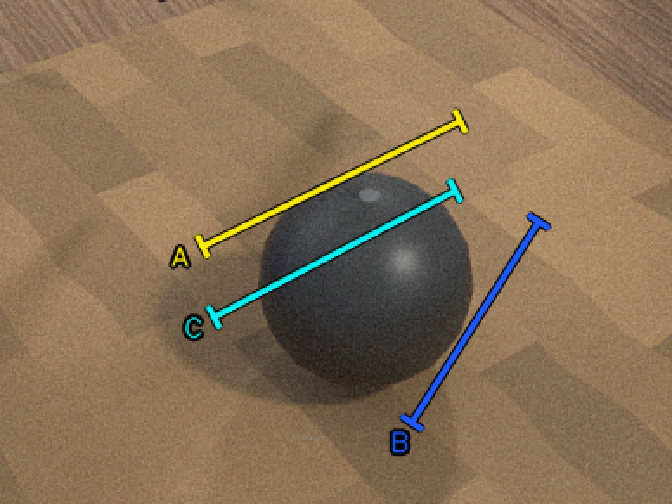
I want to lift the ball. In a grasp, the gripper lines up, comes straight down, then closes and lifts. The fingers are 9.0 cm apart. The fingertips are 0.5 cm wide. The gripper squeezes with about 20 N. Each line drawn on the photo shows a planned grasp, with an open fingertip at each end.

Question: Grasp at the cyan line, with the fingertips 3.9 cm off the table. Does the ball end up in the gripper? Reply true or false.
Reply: true
